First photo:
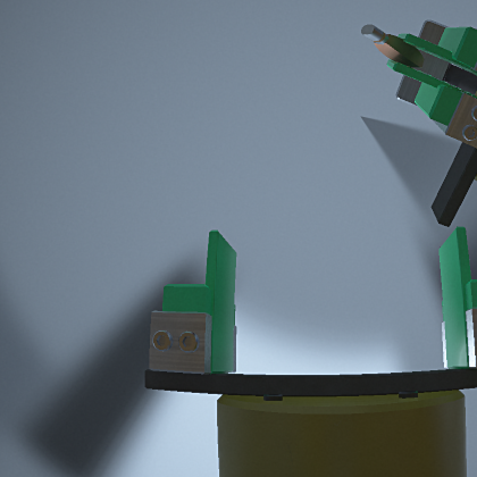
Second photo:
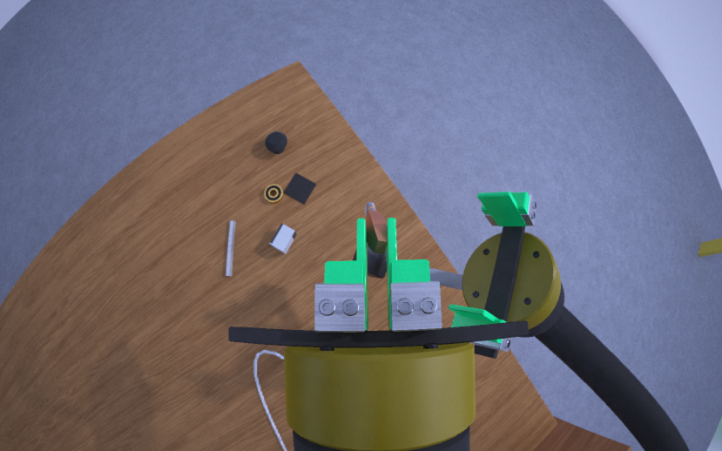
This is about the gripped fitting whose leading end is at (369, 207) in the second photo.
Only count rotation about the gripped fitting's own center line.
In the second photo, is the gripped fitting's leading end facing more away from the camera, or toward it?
away

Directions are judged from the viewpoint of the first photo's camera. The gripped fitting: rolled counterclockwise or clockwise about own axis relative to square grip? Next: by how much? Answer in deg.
counterclockwise, 16°

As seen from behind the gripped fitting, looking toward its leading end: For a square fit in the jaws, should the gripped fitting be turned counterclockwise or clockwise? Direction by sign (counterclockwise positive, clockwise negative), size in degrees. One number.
16

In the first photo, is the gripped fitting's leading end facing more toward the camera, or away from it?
toward

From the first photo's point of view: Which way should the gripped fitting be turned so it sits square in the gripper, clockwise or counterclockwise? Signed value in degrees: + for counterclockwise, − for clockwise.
-16
